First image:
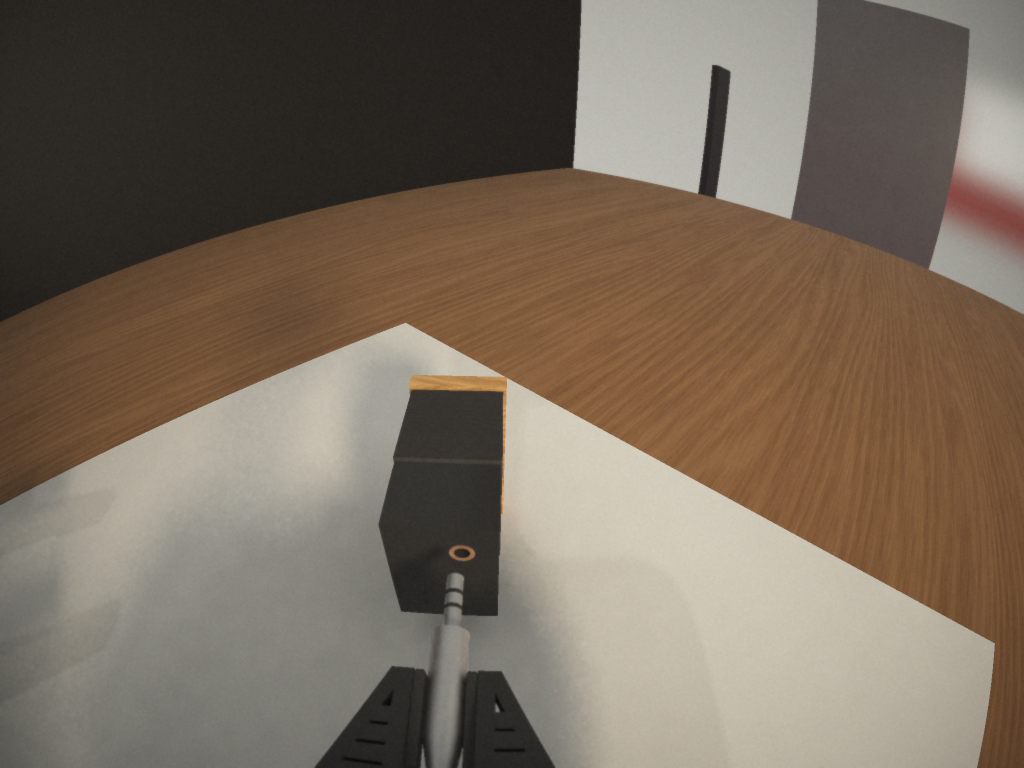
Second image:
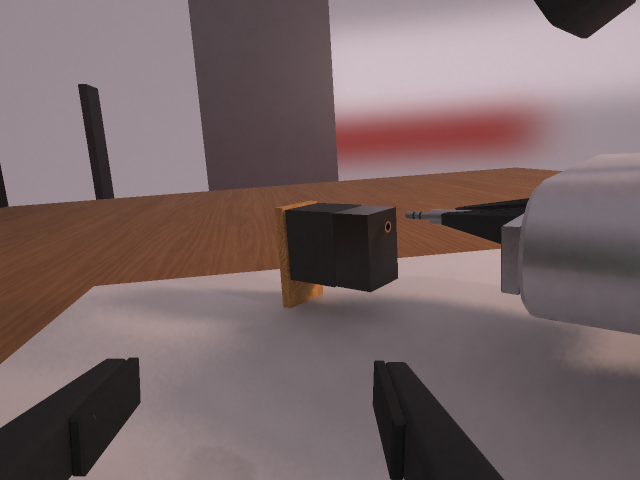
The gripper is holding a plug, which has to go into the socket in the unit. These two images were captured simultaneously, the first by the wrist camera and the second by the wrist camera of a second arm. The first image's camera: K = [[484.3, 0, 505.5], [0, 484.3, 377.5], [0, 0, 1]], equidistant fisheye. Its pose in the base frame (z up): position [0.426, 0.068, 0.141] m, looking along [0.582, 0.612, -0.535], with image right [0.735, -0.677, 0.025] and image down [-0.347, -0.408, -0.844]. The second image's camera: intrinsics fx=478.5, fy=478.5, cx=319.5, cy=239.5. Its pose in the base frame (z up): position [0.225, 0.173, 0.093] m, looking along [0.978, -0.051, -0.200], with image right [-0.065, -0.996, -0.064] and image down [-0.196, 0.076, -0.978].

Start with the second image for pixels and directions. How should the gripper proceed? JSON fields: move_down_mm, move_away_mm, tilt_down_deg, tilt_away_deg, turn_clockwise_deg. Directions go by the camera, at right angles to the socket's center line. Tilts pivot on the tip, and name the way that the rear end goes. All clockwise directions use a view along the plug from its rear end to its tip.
{"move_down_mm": 6.6, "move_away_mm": 1.7, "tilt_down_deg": 0, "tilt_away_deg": 0, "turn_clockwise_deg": 0}
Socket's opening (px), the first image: (462, 553)
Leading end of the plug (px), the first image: (455, 575)
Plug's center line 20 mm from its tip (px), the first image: (448, 661)
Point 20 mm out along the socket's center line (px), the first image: (456, 626)
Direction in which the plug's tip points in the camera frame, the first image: [0.00, -0.54, 0.84]
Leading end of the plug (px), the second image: (406, 215)
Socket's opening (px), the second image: (387, 226)
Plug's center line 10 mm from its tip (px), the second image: (424, 215)
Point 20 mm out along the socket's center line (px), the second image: (423, 229)
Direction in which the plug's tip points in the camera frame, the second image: [-0.78, -0.08, 0.63]
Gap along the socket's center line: 11.2 mm
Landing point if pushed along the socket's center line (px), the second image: (387, 214)
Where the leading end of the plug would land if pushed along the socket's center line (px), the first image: (459, 535)
